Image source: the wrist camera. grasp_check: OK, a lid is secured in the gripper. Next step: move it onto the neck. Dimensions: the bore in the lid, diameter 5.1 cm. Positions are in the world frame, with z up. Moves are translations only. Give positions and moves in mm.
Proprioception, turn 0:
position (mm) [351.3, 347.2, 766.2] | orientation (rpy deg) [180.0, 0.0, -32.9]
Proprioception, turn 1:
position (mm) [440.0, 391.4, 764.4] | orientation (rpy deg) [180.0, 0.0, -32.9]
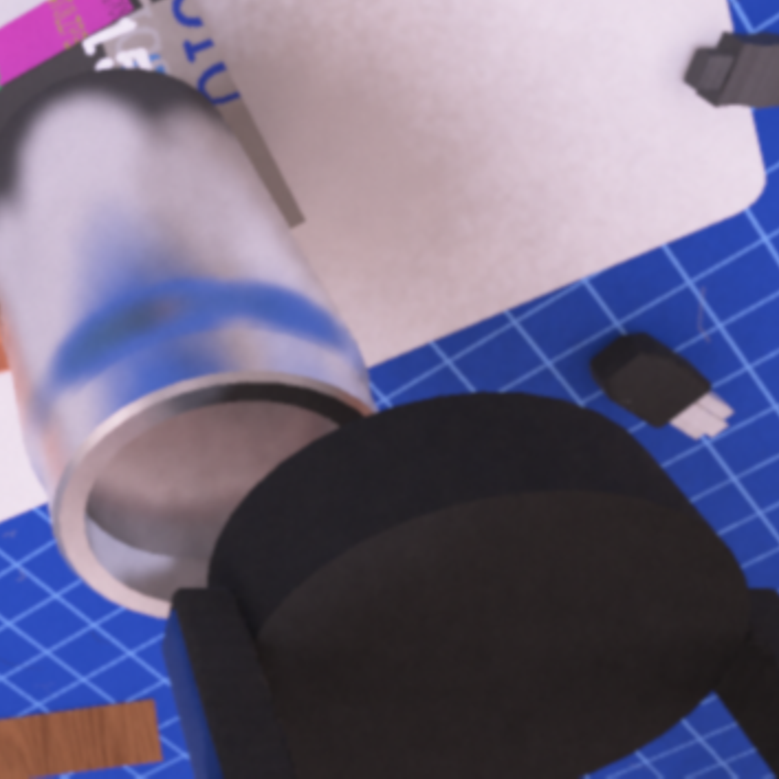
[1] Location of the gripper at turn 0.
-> [351.3, 347.2, 766.2]
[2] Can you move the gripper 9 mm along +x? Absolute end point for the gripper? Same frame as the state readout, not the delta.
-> [449.0, 391.4, 764.4]
